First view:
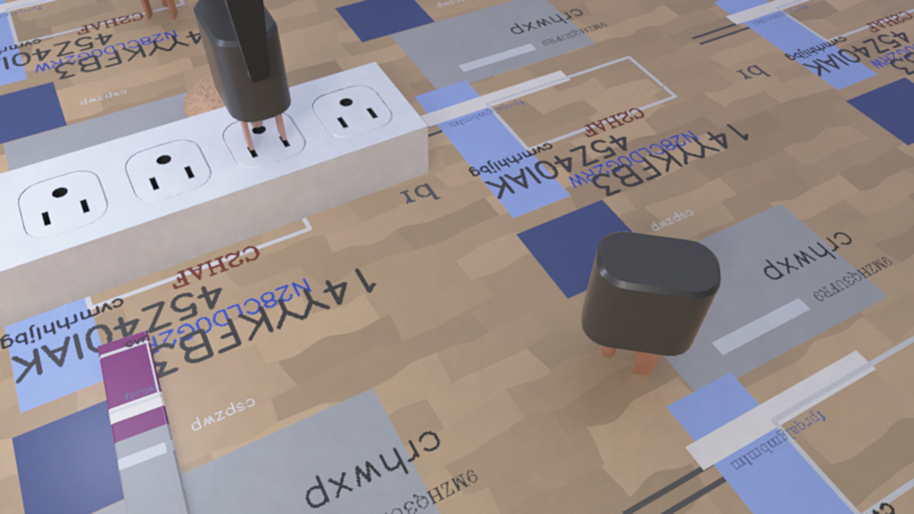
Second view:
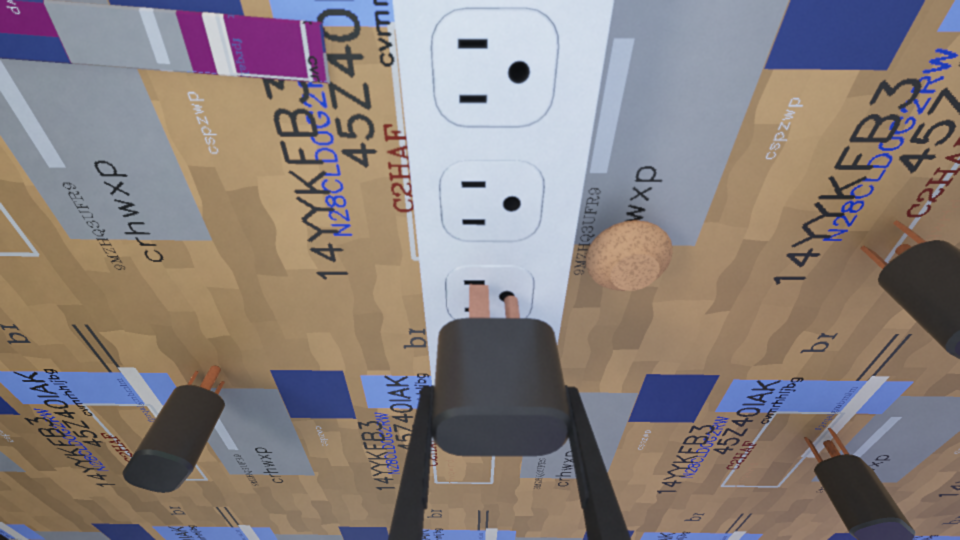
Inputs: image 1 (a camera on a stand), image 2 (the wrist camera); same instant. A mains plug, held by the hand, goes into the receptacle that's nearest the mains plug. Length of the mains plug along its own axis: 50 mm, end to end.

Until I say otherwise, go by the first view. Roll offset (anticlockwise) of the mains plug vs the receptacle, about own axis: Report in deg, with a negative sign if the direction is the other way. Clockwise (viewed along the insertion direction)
-1.1
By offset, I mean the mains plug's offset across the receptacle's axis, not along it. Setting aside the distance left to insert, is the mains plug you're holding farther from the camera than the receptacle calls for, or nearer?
Farther
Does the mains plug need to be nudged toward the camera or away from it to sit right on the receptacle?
Toward it
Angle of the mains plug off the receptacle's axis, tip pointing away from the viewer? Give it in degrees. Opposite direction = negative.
-1.0
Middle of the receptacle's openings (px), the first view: (264, 138)
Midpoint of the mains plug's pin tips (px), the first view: (262, 133)
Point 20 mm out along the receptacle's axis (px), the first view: (254, 95)
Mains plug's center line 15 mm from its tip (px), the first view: (254, 100)
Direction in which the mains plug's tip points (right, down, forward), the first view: [-0.02, 0.66, 0.75]
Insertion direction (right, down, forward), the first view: [-0.02, 0.65, 0.76]
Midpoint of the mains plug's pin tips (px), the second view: (493, 299)
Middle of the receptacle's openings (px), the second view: (489, 296)
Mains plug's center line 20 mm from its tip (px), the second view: (496, 345)
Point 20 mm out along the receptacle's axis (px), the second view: (490, 341)
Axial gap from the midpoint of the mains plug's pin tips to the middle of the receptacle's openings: 1.7 mm
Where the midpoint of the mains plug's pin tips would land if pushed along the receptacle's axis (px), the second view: (493, 296)
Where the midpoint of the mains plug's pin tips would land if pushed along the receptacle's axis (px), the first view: (262, 136)
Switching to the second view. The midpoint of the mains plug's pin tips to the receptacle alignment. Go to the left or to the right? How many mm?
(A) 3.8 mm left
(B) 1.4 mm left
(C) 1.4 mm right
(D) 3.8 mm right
B
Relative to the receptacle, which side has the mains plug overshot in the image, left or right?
Right
